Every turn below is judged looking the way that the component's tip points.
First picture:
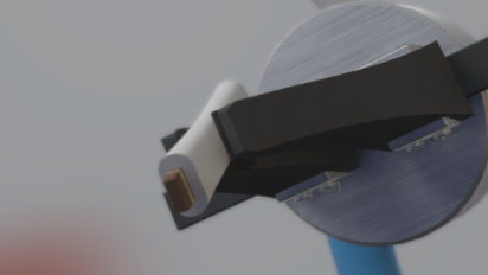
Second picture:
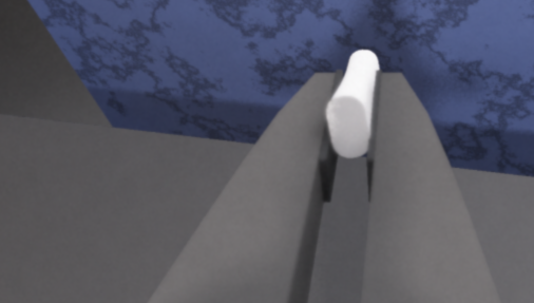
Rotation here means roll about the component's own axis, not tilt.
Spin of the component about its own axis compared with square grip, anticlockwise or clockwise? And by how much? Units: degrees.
8.3° anticlockwise
